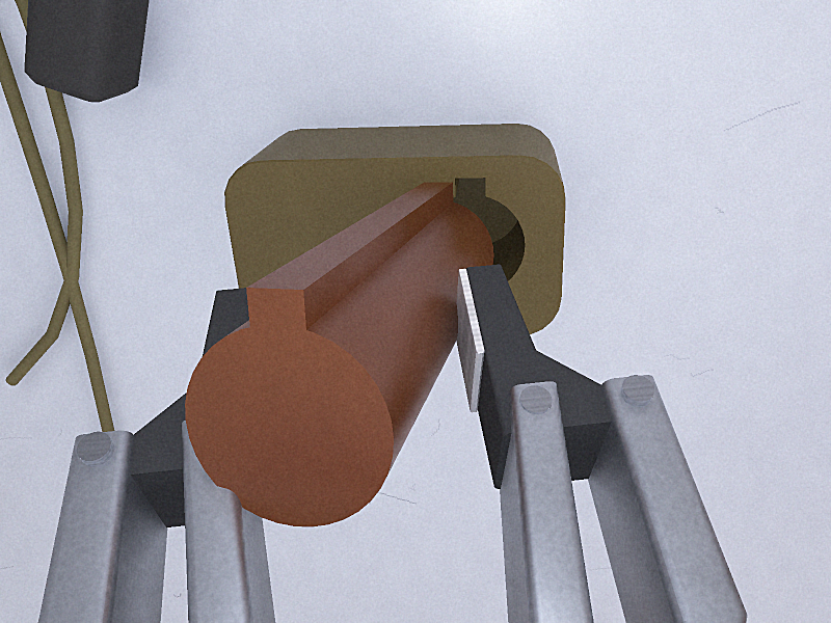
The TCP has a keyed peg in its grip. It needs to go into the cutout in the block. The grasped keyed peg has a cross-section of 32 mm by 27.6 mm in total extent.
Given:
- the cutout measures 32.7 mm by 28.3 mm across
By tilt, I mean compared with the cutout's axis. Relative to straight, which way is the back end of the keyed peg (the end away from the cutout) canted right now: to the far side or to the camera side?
Camera side
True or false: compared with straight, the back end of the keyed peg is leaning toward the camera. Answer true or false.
true
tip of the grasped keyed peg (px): [439, 254]
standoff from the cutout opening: 10.1 mm
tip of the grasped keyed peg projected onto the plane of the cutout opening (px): [442, 240]
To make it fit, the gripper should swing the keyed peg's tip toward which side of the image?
Left
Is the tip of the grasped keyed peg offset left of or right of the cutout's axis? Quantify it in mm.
7.8 mm left
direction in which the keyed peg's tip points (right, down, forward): [0.22, -0.29, 0.93]
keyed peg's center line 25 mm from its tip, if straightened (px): [430, 294]
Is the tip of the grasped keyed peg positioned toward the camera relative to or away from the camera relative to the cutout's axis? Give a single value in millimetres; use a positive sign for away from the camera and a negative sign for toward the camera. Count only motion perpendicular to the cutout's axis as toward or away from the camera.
-0.2
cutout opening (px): [471, 246]
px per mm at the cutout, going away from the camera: 3.5
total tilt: 10°
